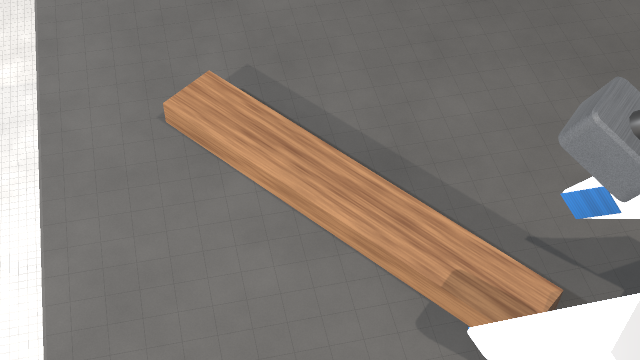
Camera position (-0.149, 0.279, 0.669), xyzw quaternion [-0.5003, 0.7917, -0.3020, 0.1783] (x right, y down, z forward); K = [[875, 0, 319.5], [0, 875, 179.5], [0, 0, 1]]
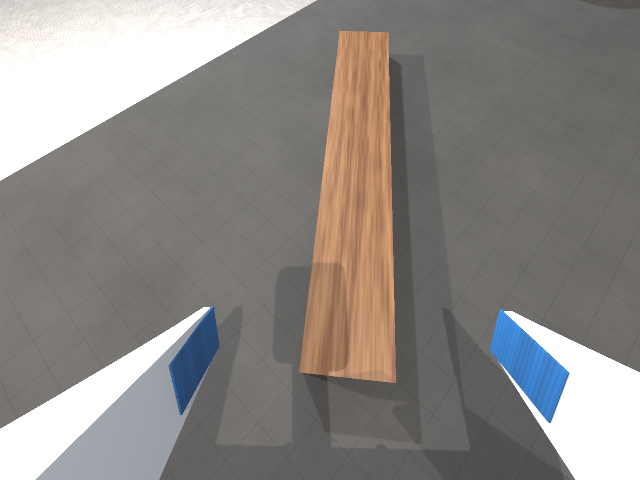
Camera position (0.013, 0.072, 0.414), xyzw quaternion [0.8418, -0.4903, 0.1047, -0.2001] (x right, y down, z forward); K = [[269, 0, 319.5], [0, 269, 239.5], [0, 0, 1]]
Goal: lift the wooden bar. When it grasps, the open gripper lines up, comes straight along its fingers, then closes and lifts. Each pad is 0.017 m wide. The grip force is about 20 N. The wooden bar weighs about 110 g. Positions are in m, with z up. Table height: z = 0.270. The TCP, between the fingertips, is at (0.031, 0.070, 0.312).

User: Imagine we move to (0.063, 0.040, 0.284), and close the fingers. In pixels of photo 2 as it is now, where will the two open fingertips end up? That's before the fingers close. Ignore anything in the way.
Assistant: (330, 306) and (544, 309)

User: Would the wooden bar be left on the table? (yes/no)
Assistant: yes

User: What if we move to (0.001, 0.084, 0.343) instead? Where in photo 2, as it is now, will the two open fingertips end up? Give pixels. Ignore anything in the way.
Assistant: (39, 390) and (474, 398)
